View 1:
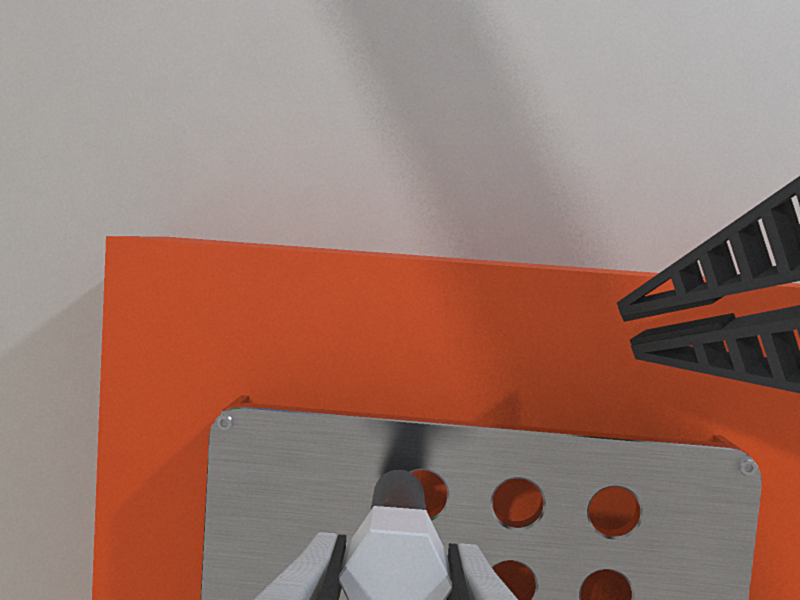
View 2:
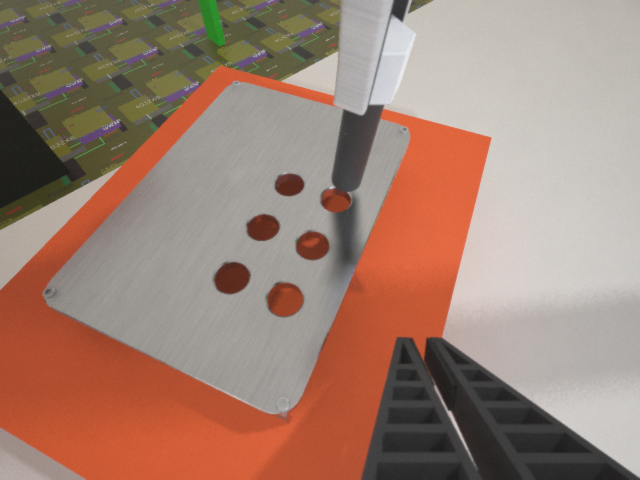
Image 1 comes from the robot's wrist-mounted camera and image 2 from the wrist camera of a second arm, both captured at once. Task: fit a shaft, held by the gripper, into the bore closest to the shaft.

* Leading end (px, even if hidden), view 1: [398, 494]
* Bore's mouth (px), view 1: [422, 495]
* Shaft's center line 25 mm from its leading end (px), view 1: [398, 514]
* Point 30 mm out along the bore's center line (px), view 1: [419, 530]
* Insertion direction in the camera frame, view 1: [0.06, -0.08, 1.00]
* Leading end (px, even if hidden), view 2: [345, 181]
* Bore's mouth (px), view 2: [335, 199]
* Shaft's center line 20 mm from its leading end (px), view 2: [351, 156]
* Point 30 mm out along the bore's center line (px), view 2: [338, 159]
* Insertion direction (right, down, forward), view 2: [0.00, 0.53, 0.85]
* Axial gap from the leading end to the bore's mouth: 7.8 mm
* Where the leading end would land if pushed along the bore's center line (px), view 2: [345, 190]
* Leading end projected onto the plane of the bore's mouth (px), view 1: [400, 486]
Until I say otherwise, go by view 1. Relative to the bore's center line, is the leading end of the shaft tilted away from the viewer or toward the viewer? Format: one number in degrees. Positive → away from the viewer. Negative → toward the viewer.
6
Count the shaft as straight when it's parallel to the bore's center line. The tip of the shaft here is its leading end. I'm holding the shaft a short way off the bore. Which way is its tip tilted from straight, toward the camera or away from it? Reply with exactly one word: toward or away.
away
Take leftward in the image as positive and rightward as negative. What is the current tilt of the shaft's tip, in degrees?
2°
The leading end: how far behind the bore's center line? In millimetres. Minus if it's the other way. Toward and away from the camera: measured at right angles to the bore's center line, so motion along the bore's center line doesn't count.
-2.1
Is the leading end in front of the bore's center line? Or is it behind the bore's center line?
In front
